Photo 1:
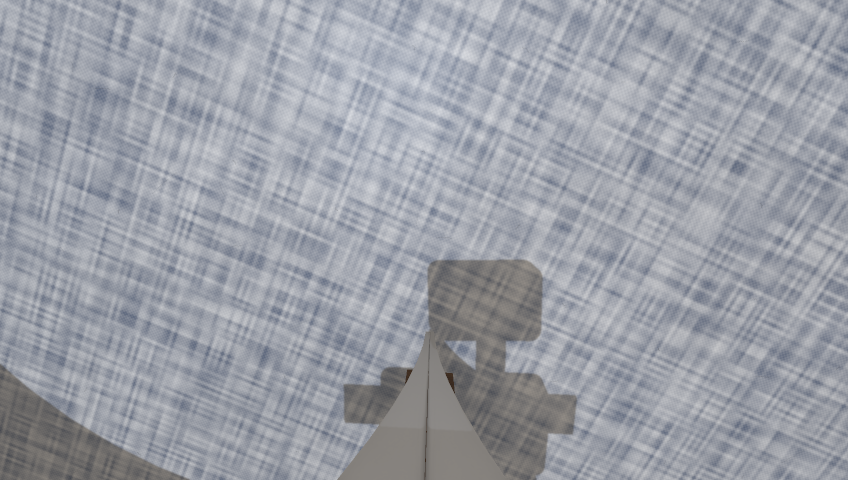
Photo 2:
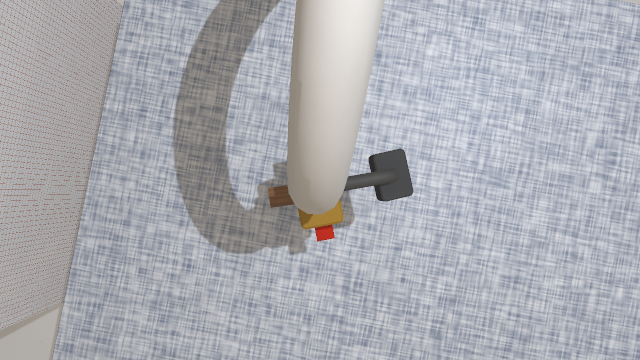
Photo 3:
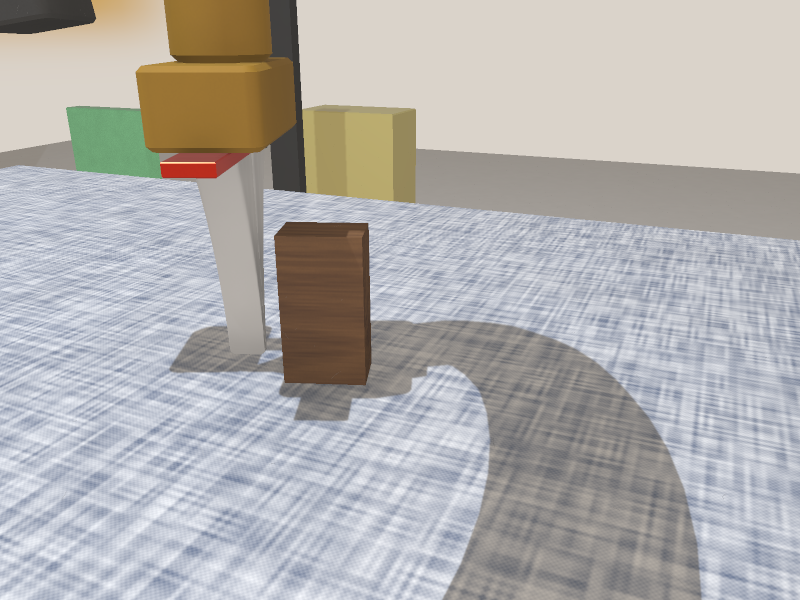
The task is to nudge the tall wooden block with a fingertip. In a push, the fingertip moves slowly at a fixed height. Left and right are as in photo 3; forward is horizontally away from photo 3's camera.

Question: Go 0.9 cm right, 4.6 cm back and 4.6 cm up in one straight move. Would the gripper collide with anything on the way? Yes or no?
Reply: No

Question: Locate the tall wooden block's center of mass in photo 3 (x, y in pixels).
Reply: (326, 303)
